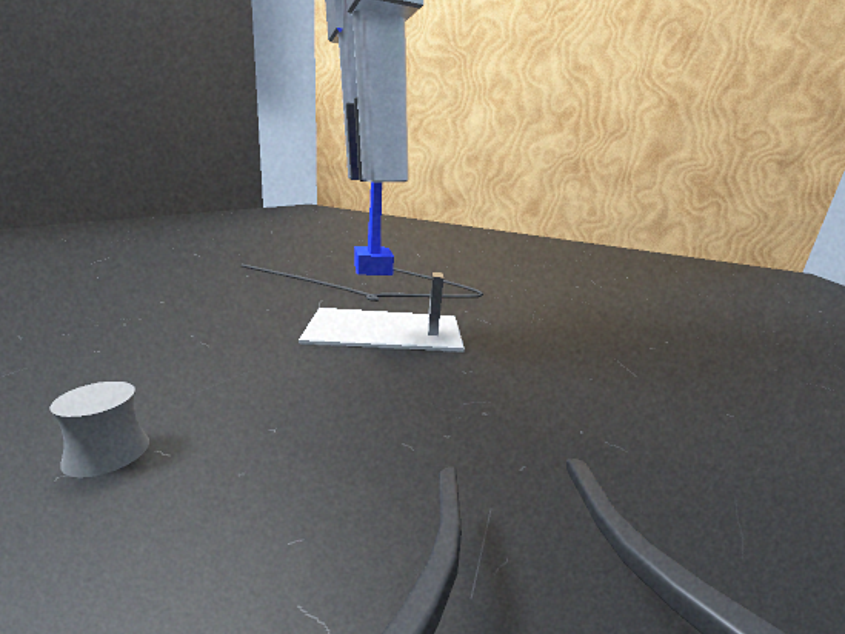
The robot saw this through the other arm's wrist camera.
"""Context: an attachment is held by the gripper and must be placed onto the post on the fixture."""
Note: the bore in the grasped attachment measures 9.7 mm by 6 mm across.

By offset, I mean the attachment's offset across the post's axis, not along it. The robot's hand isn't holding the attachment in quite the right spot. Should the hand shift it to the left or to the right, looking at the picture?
It should shift it to the right.
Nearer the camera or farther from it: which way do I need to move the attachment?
Farther from it.
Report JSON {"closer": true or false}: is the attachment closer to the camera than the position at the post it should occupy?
{"closer": true}
